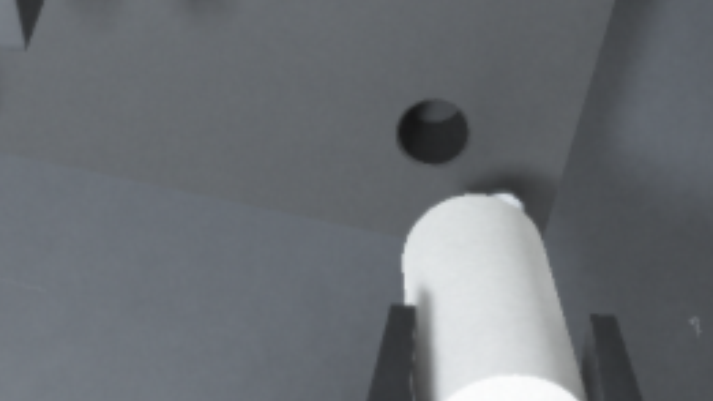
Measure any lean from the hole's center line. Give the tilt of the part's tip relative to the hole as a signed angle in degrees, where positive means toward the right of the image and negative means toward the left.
-2.5°
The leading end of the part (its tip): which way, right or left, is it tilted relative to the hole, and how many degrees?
Left, 2.5°
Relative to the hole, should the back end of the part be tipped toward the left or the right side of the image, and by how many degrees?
Toward the left side, 2.5 degrees
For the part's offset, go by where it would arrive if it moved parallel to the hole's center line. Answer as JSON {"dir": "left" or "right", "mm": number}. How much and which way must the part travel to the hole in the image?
{"dir": "left", "mm": 3}
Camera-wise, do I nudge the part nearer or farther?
nearer
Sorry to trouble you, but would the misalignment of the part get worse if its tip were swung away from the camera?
Yes
